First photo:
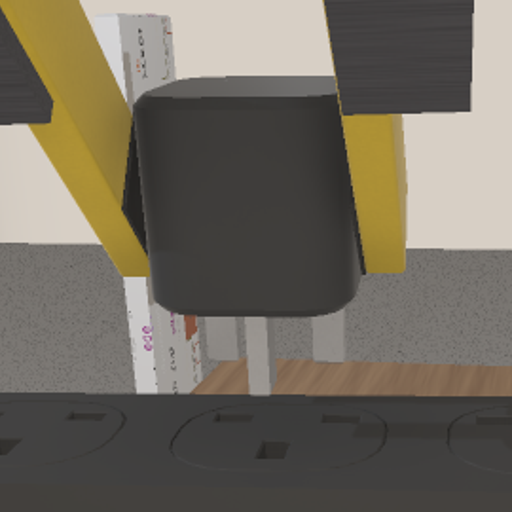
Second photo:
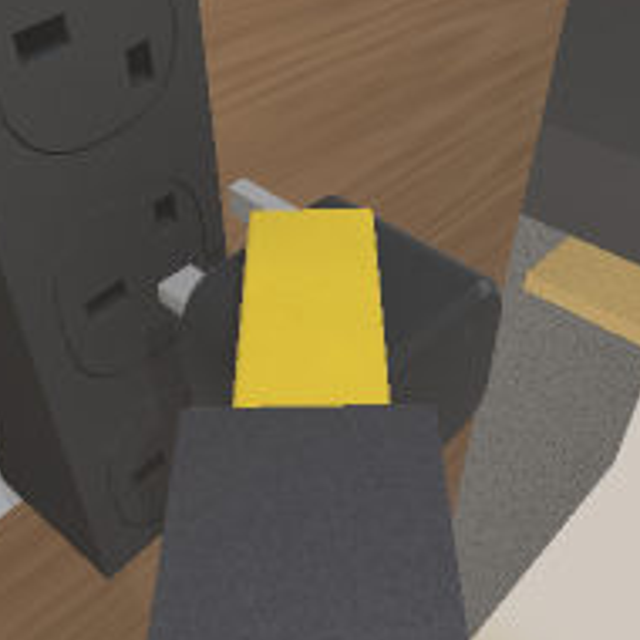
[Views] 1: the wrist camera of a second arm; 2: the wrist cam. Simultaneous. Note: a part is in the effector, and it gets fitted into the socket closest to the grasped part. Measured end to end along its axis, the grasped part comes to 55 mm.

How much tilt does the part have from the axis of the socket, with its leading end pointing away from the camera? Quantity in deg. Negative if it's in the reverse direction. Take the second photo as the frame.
1
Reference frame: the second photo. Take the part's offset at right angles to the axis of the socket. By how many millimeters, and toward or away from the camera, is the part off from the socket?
3 mm away from the camera.
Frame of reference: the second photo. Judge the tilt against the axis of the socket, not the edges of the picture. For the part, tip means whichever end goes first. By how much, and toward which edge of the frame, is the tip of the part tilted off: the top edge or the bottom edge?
2° toward the top edge
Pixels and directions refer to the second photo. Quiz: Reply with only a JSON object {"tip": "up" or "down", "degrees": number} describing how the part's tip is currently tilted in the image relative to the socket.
{"tip": "up", "degrees": 2}
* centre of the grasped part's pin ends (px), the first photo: x=270, y=375
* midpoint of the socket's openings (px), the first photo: x=280, y=434
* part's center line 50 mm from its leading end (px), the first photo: x=255, y=112
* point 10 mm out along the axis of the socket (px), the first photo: x=277, y=385
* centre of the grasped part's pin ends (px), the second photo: x=203, y=262
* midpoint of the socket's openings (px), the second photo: x=137, y=281
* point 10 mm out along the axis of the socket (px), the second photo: x=172, y=303
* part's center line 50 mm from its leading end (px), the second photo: x=403, y=396
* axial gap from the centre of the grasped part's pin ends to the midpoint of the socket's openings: 9 mm
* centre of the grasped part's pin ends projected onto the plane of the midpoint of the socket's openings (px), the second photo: x=173, y=244
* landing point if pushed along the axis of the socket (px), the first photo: x=272, y=416
